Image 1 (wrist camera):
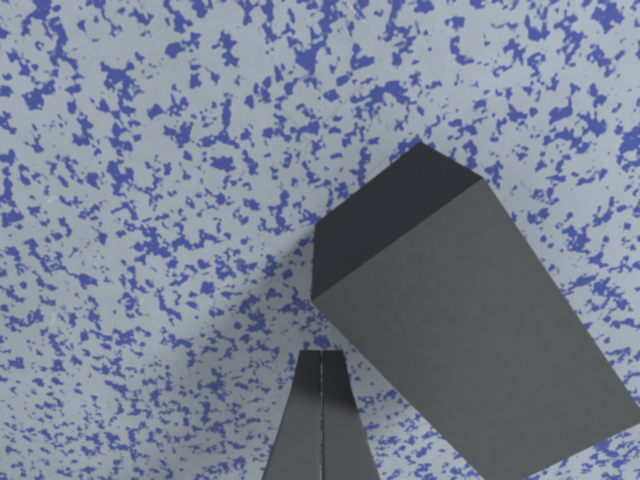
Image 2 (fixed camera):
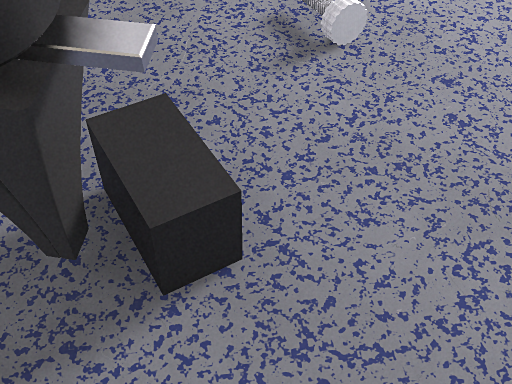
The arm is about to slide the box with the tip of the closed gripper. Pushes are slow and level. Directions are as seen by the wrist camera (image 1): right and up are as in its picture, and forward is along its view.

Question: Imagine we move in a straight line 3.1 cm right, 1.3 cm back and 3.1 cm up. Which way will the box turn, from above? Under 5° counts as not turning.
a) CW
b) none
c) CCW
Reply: a

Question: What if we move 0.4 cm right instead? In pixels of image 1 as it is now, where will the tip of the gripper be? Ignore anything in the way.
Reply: (333, 364)
